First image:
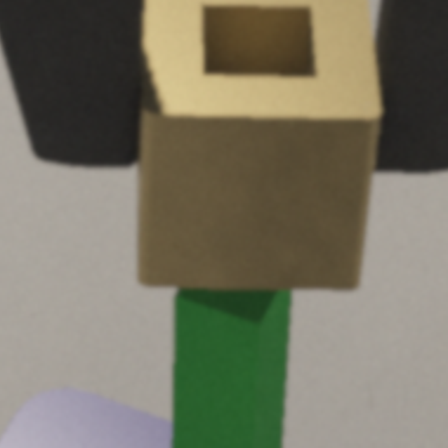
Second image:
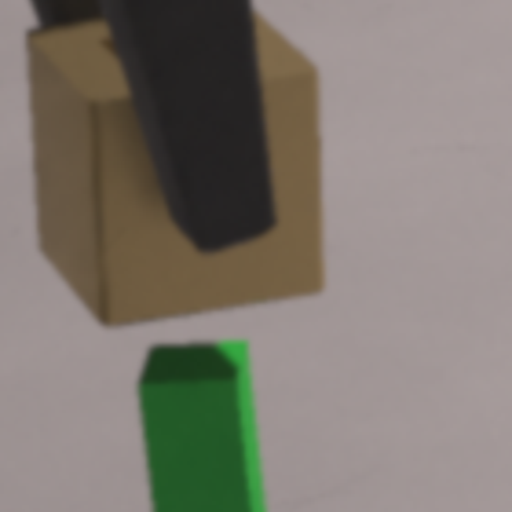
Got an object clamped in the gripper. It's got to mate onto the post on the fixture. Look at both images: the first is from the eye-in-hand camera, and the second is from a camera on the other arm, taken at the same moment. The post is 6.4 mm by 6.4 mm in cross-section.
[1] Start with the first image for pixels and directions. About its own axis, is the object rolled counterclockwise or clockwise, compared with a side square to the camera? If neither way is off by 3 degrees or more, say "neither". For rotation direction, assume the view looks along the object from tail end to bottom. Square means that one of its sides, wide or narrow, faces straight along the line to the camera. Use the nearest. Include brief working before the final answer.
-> Across its bottom, its midline runs from (136, 212) to (353, 217)
Square to the camera, that would run from (136, 206) to (353, 223)
So it's rolled about 5° counterclockwise
Final answer: counterclockwise
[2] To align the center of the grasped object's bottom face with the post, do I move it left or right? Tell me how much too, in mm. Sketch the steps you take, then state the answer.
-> Bottom at (245, 214), post at (234, 278)
Gap along the axis ≈ 6.7 mm
Pushed straight on, it lands at (242, 280)
Its miss has a component of 7.9 px right
Scale that way ≈ 14.4 px/mm
Offset = 7.9 / 14.4 = 0.5 mm
Final answer: 0.5 mm left
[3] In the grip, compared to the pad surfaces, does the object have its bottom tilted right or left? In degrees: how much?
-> 0 degrees
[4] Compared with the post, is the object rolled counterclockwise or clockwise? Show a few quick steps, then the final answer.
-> Across its bottom, its midline runs from (136, 212) to (353, 217)
Matched to the post, that would run from (146, 182) to (346, 248)
So it's rolled about 24° counterclockwise
Final answer: counterclockwise
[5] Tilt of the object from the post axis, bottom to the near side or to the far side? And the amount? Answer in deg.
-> 3 degrees to the near side
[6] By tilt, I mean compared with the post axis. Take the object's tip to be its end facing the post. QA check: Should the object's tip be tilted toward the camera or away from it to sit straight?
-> The tip should be tilted 3° away from the camera.
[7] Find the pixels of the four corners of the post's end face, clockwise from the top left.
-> (210, 233), (294, 261), (259, 324), (173, 295)
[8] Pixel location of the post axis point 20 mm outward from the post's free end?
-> (242, 70)
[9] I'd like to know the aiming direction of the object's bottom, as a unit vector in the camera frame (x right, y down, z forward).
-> [-0.03, 0.77, 0.64]
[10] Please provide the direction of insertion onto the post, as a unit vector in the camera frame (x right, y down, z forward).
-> [0.00, 0.73, 0.69]
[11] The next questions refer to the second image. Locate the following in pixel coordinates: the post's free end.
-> (192, 361)
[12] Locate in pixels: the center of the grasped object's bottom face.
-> (181, 271)
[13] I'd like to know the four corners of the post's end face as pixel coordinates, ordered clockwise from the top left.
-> (149, 344), (247, 339), (237, 379), (136, 384)
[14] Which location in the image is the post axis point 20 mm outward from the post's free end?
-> (159, 77)
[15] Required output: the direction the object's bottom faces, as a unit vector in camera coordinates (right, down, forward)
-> [-0.06, 0.93, 0.37]
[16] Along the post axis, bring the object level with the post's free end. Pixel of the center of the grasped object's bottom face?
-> (191, 365)
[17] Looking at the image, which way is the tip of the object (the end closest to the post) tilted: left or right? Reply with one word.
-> left
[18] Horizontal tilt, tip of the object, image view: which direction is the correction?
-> Right
